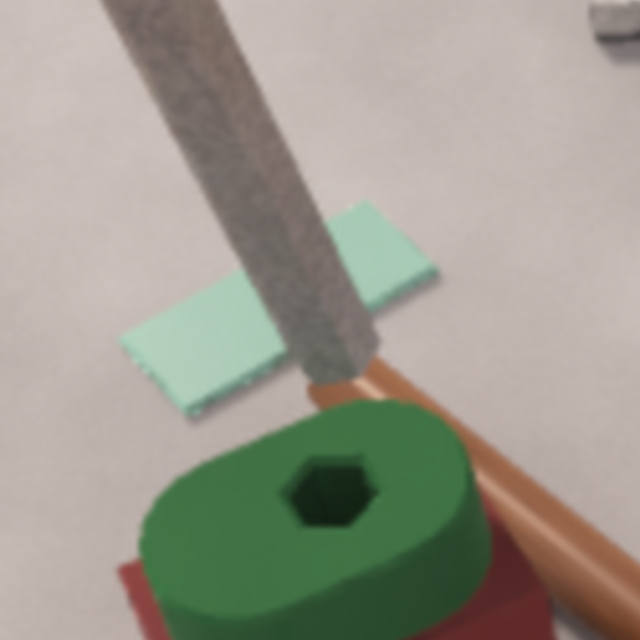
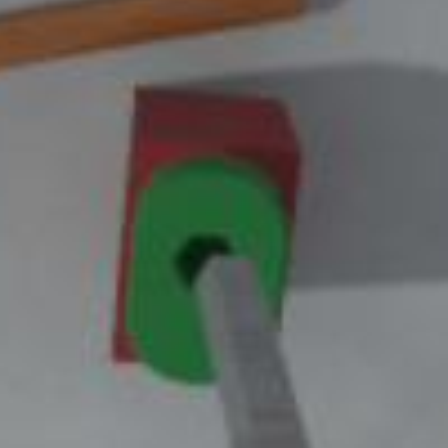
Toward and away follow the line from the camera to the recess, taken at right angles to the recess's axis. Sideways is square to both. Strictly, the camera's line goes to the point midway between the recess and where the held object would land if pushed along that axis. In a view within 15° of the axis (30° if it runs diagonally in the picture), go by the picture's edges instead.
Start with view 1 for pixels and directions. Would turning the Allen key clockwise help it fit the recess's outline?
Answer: Yes.
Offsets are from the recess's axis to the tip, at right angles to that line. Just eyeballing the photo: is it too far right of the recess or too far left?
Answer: It's too far right.
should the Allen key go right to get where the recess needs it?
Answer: no
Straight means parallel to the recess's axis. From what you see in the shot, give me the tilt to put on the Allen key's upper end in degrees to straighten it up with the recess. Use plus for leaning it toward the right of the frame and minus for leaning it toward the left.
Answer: 7°
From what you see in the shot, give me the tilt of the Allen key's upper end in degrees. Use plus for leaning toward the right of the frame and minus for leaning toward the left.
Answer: -7°
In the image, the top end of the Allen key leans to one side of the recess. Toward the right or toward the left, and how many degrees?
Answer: Toward the left, 7°
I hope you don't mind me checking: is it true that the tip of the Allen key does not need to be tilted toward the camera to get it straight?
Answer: No
